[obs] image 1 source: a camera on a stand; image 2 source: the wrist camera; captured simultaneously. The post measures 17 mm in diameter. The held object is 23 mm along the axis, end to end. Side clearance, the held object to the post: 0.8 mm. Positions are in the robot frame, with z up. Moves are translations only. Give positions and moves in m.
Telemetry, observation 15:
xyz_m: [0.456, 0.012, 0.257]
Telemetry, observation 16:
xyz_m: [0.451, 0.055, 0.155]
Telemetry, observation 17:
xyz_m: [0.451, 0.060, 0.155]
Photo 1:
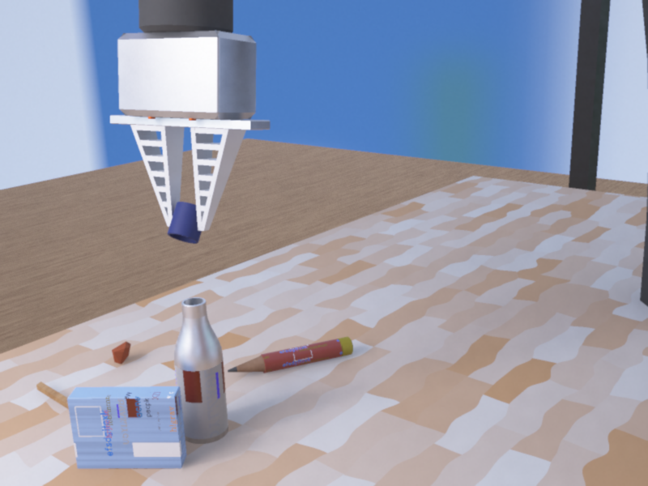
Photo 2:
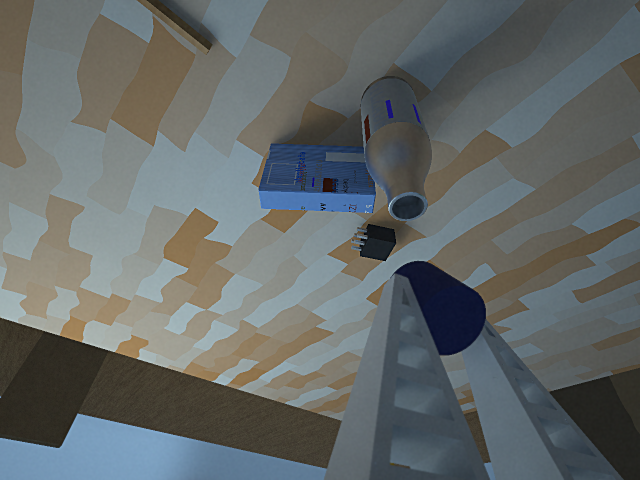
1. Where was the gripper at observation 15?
[0.456, 0.012, 0.257]
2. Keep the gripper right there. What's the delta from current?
[0.000, 0.000, 0.000]
